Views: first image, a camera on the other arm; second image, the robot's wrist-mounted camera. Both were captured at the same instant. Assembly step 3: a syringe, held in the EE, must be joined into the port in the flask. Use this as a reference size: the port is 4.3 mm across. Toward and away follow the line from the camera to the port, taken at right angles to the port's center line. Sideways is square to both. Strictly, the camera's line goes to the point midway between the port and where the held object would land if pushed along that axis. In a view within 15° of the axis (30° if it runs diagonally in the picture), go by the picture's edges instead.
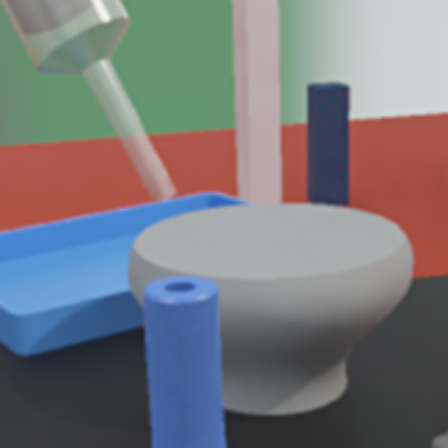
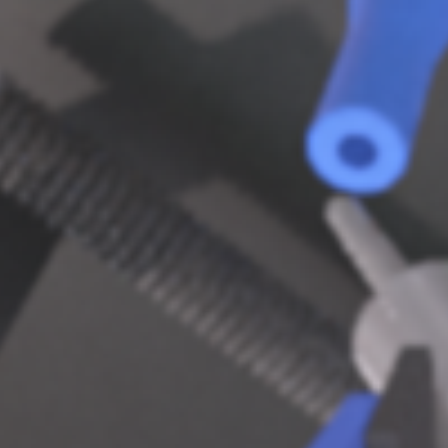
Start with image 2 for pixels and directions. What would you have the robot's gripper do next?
Tilt the syringe's back end 27 degrees left and 13 degrees to the far side, pivoting on its tip. Shift the syringe 1.1 mm to the far side. Then push it straight in.
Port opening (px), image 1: (180, 287)
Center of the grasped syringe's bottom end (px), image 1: (166, 199)
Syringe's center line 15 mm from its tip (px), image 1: (109, 92)
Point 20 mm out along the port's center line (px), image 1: (171, 133)
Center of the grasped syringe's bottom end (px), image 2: (342, 209)
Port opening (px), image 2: (357, 152)
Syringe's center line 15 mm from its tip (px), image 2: (400, 289)
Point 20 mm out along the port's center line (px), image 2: (318, 267)
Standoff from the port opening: 11.9 mm
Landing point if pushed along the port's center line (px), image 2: (364, 144)
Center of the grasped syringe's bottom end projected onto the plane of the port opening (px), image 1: (171, 288)
